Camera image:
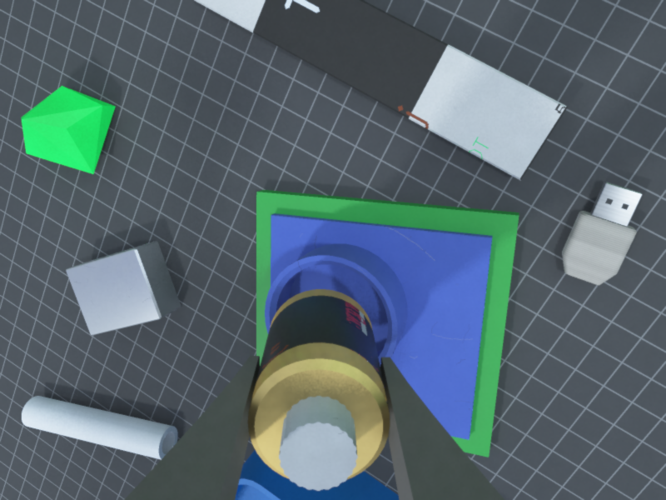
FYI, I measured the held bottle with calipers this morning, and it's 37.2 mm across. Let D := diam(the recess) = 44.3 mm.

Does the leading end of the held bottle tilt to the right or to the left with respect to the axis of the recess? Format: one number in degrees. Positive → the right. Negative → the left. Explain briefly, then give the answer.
Leading end at (321, 336)
50 mm back along its center line: (319, 411)
If it were straight, that would be at (261, 404)
The difference has a component of 54.9 px to the right
At about 3.44 px/mm, that's 54.9 / 3.44 = 16.0 mm
Its tail end leans asin(16.0 / 50) = 19° that way, so its leading end points to the left
Answer: -19
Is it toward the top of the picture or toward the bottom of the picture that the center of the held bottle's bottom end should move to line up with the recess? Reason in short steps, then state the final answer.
Leading end at (321, 336), recess at (328, 323)
Gap along the axis ≈ 8.4 mm
Pushed straight in, it lands at (328, 327)
Its miss has a component of 4.6 px toward the bottom of the picture
Scale that way ≈ 2.52 px/mm
Offset = 4.6 / 2.52 = 1.8 mm
Answer: Up
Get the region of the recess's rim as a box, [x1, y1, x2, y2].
[274, 265, 386, 378]
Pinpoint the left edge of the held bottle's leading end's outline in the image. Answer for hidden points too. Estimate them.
(275, 336)
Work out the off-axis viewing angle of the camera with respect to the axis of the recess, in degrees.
28
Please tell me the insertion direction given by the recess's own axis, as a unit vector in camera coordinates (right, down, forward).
[0.31, -0.23, 0.92]
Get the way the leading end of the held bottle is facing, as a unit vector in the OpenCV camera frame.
[-0.01, -0.26, 0.97]
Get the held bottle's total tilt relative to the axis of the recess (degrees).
19
